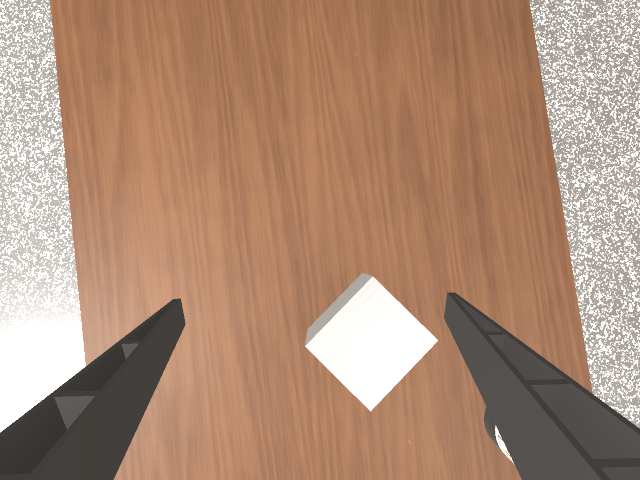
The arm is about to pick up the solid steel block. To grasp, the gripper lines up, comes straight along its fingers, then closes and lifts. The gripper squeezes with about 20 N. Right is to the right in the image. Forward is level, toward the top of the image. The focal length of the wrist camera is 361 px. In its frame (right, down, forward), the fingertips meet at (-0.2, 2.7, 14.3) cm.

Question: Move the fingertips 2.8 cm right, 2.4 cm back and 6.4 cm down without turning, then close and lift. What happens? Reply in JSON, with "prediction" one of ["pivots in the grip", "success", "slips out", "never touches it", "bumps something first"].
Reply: {"prediction": "success"}

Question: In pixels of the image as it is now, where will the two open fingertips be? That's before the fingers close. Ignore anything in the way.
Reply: (273, 337) and (455, 333)

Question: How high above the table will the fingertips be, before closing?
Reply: 3.0 cm
